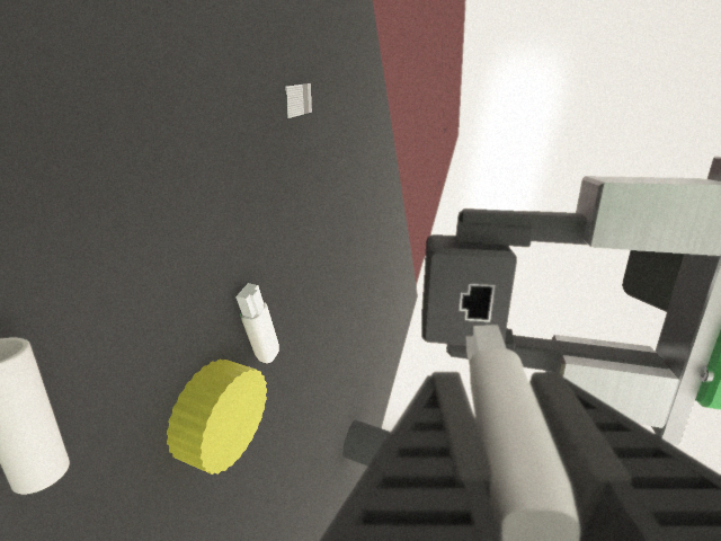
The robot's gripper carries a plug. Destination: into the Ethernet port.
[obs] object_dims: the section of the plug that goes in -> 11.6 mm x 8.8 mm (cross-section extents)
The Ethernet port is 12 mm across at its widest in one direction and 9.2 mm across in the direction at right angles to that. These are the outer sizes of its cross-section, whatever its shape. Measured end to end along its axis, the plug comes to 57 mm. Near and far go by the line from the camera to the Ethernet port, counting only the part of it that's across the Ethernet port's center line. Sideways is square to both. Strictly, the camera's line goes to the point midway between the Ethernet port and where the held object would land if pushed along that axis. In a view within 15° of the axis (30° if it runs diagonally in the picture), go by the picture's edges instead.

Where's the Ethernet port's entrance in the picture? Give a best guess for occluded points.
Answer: (479, 303)
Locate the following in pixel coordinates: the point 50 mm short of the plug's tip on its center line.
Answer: (528, 501)
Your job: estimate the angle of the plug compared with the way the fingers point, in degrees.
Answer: 11.6°
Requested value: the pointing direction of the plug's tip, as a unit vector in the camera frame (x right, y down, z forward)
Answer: [0.17, -0.35, 0.92]
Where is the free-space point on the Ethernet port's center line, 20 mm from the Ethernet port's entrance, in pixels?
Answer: (489, 332)
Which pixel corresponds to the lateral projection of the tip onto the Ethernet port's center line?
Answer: (488, 327)
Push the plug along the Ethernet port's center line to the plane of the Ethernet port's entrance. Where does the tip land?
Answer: (477, 316)
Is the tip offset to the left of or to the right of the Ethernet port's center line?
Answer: Left
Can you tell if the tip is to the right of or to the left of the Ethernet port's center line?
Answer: Left
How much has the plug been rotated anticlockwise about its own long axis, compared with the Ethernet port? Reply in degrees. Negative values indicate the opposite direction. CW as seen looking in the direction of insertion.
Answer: 8.1
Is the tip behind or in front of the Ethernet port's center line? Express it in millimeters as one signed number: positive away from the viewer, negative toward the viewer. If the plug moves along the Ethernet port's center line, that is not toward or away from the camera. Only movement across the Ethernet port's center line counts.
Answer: 4.4
